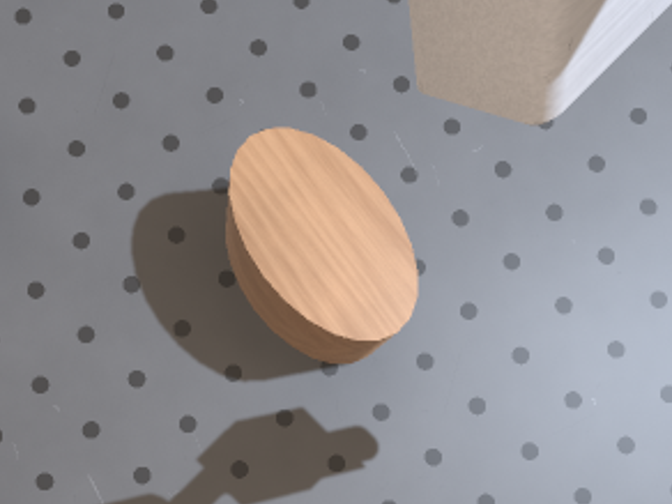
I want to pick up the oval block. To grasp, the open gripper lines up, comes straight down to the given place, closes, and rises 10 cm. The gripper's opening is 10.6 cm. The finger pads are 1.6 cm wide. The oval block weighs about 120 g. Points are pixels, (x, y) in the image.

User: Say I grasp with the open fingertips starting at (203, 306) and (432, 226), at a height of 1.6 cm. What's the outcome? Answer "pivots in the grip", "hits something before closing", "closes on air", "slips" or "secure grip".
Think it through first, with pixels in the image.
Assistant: Way in: clear.
The fingers overlap it by 2.9 cm from their tips.
Width at the pads: 6.0 cm
Once gripped, the pads press on it about 5° from head-on.
Weight: about 120 g
Center of mass: (313, 254), 0.3 cm horizontally from the middle of where it's gripped
The pads can hold that.
Answer: secure grip
